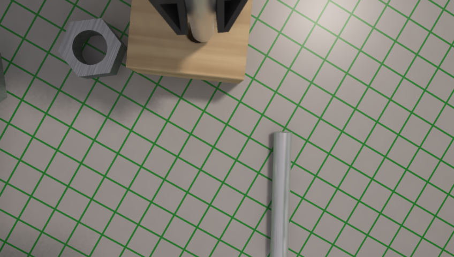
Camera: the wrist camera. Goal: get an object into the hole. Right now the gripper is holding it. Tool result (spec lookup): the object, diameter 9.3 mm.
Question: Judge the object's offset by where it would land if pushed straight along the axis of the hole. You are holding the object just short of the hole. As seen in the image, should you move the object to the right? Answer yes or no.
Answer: No
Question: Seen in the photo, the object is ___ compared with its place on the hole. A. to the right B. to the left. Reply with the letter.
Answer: A
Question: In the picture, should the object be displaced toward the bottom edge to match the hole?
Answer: No
